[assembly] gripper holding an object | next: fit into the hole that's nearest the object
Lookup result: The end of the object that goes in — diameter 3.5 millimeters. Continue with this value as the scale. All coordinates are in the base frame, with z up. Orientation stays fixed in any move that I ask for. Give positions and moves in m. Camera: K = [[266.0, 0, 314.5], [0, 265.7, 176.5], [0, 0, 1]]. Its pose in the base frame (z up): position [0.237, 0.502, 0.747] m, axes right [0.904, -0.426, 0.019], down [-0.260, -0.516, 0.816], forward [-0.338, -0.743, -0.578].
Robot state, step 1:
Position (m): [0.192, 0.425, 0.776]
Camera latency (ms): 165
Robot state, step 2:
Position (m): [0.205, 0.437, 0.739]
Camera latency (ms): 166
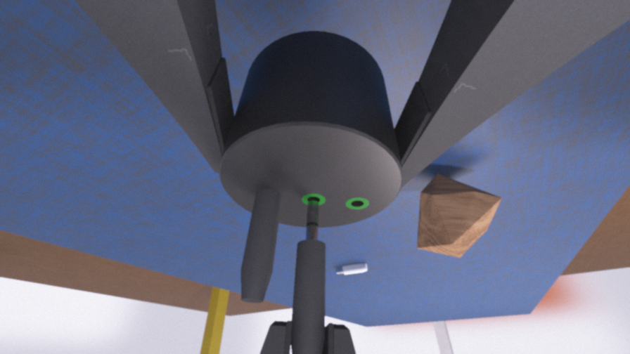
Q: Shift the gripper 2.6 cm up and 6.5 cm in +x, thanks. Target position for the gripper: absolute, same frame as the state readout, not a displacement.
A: [0.270, 0.437, 0.765]
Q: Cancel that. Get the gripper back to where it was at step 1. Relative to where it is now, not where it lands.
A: [-0.013, -0.012, 0.037]
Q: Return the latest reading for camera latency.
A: 166 ms
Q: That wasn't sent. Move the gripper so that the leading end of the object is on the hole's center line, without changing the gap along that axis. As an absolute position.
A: [0.206, 0.438, 0.739]
